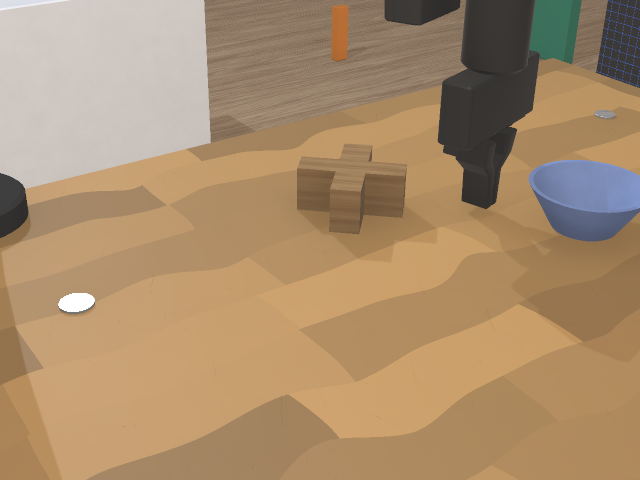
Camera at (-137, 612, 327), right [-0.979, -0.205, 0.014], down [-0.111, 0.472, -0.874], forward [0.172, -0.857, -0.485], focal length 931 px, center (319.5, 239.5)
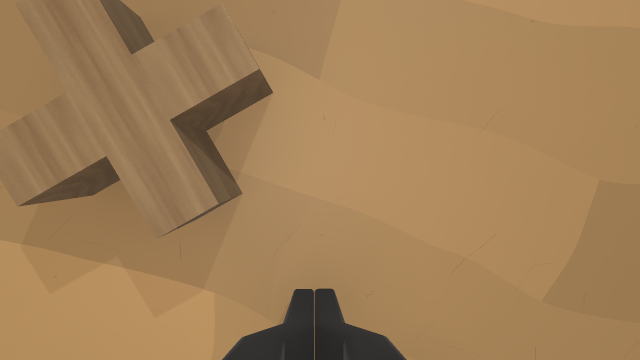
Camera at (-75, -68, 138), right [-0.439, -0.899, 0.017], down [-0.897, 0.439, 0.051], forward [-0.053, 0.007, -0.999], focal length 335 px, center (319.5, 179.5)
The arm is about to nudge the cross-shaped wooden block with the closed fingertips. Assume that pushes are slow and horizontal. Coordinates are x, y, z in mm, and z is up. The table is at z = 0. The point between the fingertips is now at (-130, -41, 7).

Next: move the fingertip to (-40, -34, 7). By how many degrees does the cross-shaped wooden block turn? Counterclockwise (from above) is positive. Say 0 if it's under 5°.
17
